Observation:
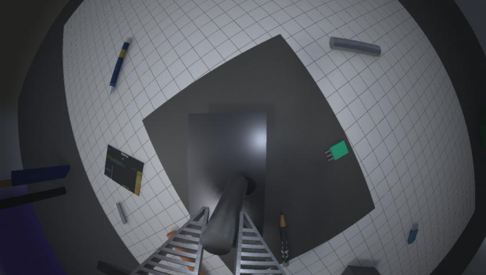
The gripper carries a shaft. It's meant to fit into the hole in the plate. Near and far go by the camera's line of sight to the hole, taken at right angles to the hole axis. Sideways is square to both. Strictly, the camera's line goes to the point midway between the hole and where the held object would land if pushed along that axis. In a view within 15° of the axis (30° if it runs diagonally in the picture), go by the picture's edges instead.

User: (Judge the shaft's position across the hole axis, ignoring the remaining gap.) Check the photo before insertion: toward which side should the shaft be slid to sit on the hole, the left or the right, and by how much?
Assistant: The right, 7.5 mm
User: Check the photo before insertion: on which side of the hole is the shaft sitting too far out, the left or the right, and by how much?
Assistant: The left, 7.5 mm
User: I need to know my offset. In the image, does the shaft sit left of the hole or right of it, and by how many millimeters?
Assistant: Left of it, 7.5 mm
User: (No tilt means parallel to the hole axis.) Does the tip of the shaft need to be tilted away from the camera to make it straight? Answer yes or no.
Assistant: yes
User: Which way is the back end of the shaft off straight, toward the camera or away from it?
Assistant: Away from the camera, by 11°.
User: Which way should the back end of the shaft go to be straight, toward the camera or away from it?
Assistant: Toward the camera, by 11°.
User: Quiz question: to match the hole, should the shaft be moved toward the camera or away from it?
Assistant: Away from it
